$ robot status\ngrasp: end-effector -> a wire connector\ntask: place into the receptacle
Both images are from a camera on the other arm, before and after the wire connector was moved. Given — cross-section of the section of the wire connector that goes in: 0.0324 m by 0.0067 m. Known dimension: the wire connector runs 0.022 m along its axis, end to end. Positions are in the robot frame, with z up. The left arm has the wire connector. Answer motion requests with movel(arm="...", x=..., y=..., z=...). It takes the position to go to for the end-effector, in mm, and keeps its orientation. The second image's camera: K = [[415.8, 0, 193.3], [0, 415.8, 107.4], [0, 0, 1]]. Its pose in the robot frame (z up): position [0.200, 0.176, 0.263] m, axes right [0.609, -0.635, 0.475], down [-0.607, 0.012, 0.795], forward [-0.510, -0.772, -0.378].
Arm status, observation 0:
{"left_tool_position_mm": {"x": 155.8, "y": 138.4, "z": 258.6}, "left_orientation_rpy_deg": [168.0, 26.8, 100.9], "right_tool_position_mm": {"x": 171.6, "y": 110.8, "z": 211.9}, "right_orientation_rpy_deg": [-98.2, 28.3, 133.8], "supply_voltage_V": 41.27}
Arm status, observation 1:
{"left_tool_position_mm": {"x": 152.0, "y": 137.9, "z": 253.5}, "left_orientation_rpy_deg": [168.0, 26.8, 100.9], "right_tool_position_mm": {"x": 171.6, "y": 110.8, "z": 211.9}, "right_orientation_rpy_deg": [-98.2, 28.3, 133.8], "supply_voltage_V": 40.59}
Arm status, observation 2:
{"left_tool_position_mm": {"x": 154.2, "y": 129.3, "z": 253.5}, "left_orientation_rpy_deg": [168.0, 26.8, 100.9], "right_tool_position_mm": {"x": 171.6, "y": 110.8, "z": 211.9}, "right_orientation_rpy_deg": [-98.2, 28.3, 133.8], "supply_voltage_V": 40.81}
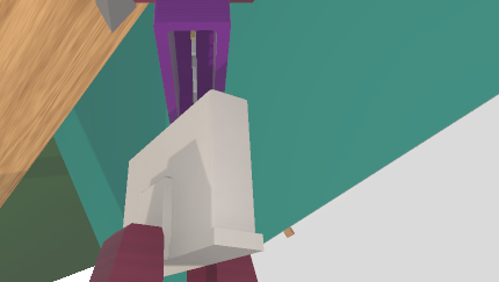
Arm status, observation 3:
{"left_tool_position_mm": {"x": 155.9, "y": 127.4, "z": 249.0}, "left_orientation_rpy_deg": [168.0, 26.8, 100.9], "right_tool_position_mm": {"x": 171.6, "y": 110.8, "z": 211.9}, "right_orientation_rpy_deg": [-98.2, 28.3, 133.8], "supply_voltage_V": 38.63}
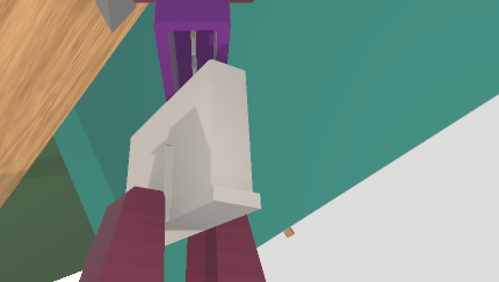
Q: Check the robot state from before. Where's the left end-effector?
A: {"x": 155.9, "y": 127.4, "z": 249.0}

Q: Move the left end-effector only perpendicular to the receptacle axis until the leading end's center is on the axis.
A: movel(arm="left", x=159.4, y=127.5, z=250.2)

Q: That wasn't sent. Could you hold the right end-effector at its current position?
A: movel(arm="right", x=171.6, y=110.8, z=211.9)
